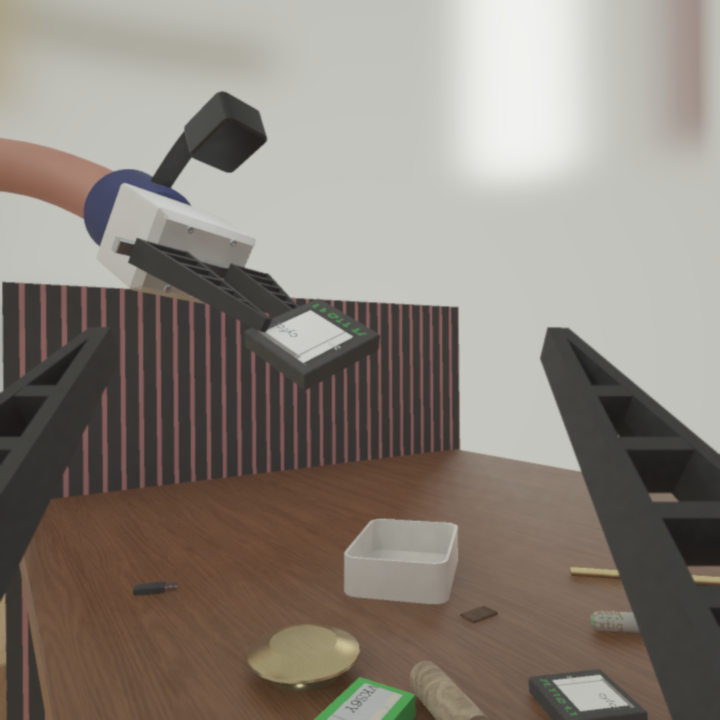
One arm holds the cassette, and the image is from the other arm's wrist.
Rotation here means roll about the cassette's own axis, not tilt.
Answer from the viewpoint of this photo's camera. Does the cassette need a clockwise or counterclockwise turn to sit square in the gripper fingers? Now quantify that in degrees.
Clockwise, 30.7°
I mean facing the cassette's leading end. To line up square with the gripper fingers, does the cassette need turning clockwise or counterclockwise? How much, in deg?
Clockwise, 30.7°
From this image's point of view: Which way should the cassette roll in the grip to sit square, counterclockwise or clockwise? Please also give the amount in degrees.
Clockwise, 30.7°
